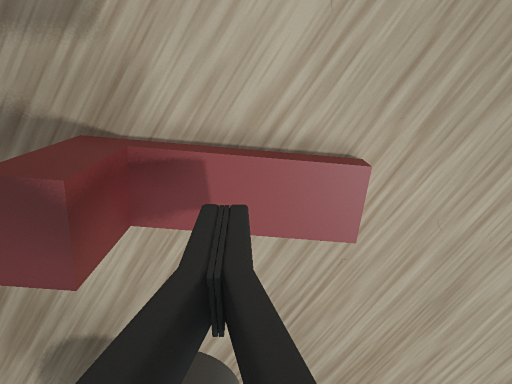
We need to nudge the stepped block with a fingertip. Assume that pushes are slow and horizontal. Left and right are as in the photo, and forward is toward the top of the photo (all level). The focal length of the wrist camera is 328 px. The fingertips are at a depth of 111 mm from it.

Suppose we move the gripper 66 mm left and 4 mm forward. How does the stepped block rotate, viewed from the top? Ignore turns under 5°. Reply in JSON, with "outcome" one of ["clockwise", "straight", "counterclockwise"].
{"outcome": "straight"}

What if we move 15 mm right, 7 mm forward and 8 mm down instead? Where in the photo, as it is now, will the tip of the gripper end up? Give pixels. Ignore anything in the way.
[269, 204]

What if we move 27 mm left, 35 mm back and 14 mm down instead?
[167, 293]
